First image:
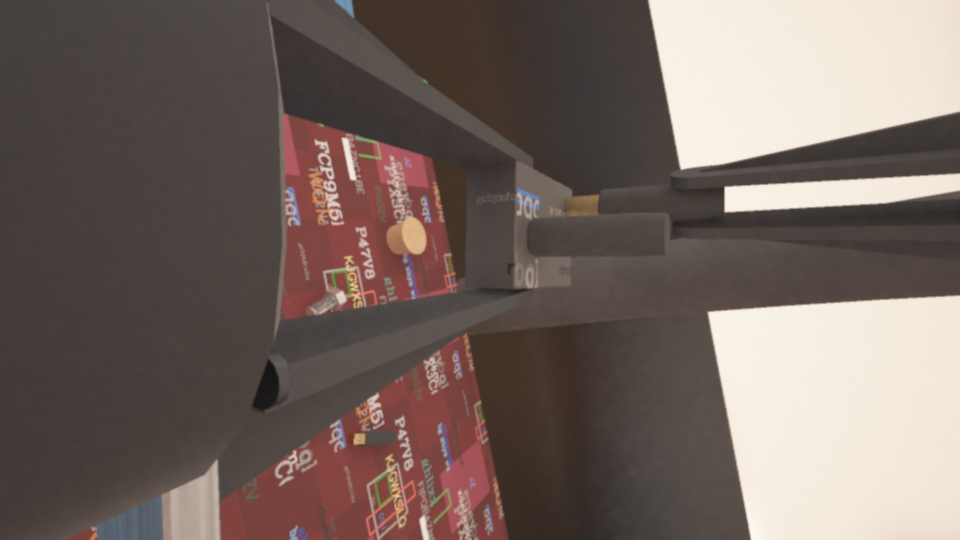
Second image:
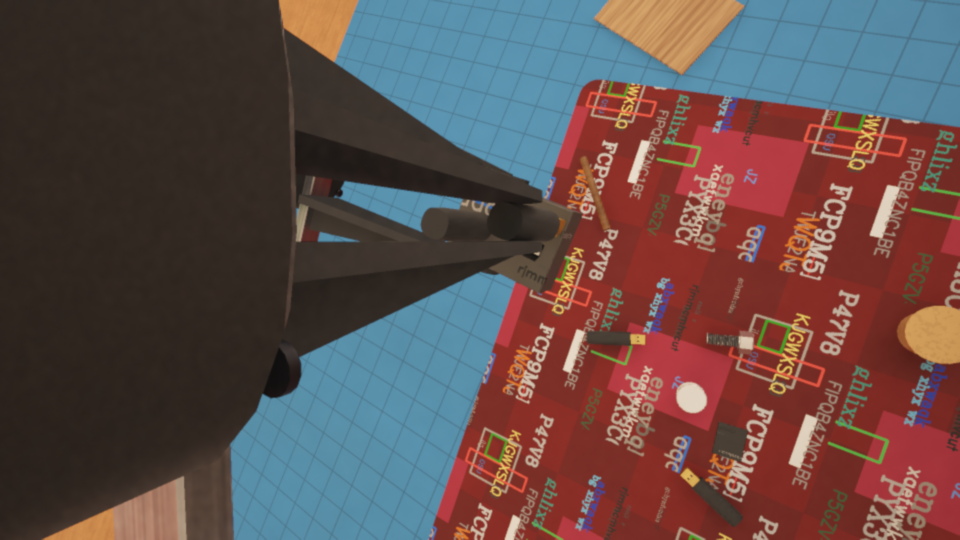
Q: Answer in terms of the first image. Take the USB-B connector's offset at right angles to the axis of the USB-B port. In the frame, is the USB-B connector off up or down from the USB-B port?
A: up
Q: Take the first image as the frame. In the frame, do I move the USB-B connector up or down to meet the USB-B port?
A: down
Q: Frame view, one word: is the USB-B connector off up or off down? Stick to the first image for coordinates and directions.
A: up
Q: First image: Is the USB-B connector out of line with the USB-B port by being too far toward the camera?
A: No
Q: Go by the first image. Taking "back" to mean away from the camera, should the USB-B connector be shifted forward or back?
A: forward
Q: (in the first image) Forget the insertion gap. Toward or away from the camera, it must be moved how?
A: Toward the camera
